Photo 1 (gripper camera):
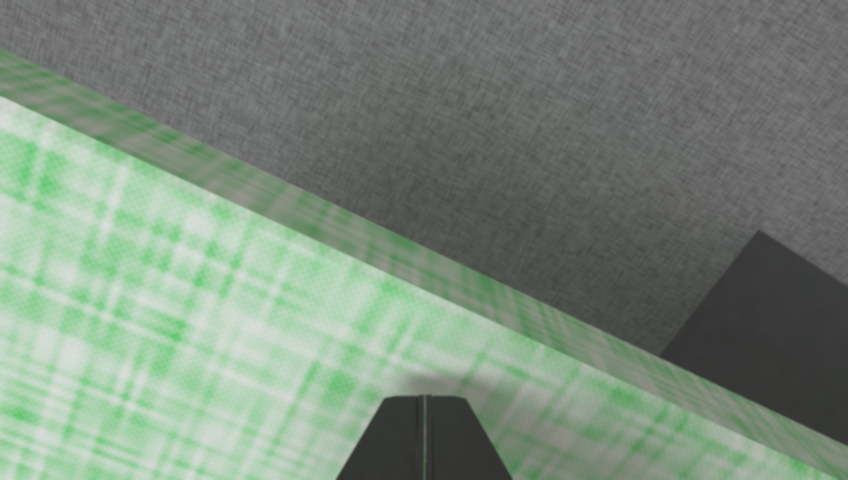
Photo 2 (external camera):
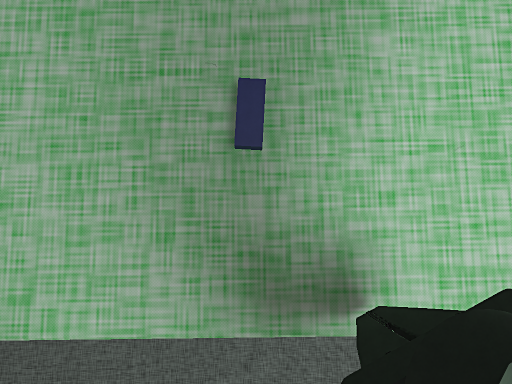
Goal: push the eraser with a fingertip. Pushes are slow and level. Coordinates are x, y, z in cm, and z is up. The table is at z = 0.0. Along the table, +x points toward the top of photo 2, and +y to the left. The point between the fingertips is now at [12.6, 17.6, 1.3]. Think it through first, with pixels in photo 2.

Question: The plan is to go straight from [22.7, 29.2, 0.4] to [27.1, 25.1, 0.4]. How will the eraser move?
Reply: Center of mass: [250, 114]
Path: [200, 168] to [257, 109]
Looking along the push, its line passes 0.1 cm right of the center of mass.
The fingertip meets that side 50° from head-on, so it slides along it, and the force ends up right of the center of mass.
That turns it counterclockwise.
Answer: It slides, and turns counterclockwise by about 35° (seen from above).
